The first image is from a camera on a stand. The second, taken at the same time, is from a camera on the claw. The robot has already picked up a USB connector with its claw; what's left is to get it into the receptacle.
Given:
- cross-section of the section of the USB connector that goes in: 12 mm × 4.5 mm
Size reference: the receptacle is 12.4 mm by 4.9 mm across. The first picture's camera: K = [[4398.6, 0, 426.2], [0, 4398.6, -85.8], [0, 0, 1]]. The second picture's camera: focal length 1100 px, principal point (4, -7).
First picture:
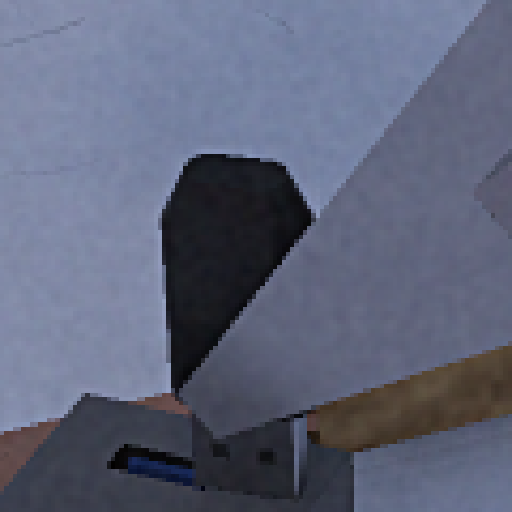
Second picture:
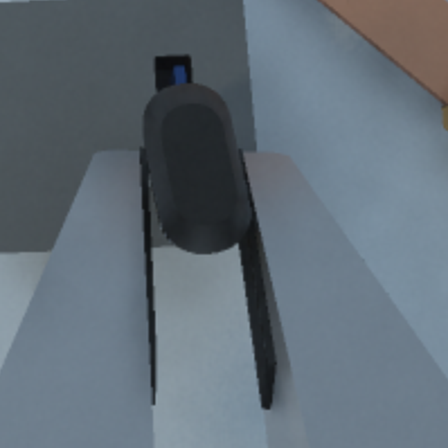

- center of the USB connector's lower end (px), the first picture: (252, 483)
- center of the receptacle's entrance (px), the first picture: (164, 466)
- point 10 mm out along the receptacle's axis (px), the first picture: (159, 391)
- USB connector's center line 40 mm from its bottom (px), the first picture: (235, 178)
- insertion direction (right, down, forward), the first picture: [0.02, 0.88, 0.47]
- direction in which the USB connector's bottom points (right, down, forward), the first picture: [0.02, 0.87, 0.50]
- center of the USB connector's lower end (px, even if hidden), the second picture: (184, 183)
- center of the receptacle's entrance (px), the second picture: (175, 101)
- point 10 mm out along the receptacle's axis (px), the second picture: (180, 91)
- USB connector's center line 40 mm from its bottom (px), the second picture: (198, 164)
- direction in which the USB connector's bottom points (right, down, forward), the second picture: [0.13, 0.21, 0.97]
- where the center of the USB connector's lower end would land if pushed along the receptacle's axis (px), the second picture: (184, 183)
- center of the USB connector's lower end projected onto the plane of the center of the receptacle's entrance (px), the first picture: (252, 484)

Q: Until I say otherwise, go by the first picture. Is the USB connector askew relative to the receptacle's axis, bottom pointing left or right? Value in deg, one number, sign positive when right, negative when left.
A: 0

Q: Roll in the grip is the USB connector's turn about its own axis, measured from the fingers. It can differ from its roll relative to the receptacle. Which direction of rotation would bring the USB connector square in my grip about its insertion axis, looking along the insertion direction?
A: Clockwise

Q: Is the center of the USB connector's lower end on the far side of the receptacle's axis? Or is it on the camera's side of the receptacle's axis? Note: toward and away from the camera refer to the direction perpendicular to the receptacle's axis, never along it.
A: camera's side

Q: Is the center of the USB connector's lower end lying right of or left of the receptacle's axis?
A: right

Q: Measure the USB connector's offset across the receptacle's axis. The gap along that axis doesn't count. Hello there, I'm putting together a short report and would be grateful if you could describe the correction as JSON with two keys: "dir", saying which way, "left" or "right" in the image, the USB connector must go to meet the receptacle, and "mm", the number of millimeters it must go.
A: {"dir": "left", "mm": 9.5}

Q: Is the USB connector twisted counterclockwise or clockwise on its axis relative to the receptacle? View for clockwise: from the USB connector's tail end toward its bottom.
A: counterclockwise

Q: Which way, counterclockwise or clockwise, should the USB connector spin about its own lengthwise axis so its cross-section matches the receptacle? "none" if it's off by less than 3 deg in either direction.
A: clockwise

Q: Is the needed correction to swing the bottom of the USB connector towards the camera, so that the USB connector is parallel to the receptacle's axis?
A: yes
